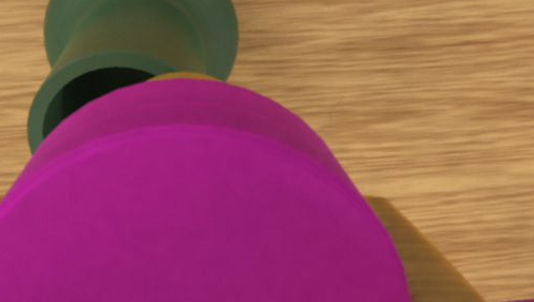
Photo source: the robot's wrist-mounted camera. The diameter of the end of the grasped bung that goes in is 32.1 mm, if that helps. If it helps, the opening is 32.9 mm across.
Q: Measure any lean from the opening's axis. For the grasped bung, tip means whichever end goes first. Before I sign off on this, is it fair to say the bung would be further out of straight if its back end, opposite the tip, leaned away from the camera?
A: No
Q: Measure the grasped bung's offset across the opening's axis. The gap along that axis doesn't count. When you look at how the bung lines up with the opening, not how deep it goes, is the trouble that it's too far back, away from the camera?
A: No
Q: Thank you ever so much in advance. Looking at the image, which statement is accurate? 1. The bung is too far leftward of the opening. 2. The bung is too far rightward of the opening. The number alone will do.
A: 2
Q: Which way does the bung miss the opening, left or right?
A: right
